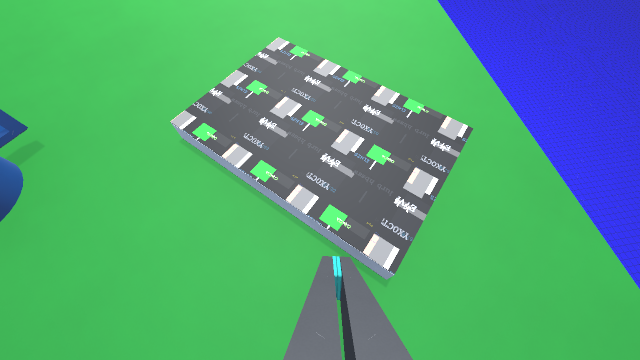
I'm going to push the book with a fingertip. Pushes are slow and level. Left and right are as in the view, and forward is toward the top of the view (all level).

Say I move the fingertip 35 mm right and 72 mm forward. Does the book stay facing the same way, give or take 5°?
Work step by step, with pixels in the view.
The push goes from (335, 267) to (380, 165).
In the view, it goes mostly up.
The center of mass is at (321, 133).
The push's line passes right of the center of mass.
Pushing up, right of the center of mass, turns it counterclockwise.
Answer: No

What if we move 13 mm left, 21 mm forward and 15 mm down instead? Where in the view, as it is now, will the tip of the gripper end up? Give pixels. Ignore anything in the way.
(313, 239)

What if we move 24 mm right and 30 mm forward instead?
(370, 220)
